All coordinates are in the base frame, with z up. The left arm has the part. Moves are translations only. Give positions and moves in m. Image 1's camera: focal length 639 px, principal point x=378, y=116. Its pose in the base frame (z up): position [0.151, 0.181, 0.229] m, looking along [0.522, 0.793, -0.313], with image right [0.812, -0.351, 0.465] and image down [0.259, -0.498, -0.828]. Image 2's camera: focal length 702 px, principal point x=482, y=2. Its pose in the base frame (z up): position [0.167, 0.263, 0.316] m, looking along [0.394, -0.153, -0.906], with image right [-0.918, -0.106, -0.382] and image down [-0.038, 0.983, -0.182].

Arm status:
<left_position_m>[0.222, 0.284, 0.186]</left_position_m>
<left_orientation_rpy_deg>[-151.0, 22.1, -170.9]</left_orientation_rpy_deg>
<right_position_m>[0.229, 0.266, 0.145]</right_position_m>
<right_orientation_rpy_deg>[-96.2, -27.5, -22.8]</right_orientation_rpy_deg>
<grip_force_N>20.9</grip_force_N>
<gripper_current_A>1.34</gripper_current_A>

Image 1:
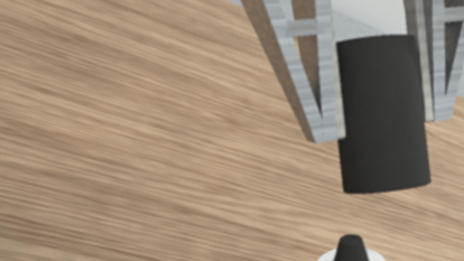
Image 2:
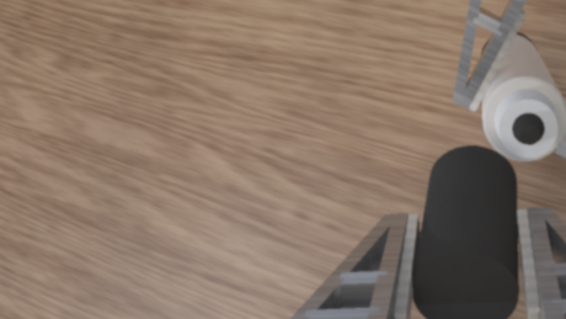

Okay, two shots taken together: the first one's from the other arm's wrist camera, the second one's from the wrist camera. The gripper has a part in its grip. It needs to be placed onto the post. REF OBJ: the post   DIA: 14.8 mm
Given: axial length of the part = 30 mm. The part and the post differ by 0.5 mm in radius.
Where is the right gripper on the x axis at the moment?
0.229
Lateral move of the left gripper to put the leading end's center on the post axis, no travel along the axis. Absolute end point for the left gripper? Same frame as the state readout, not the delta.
[0.211, 0.275, 0.183]
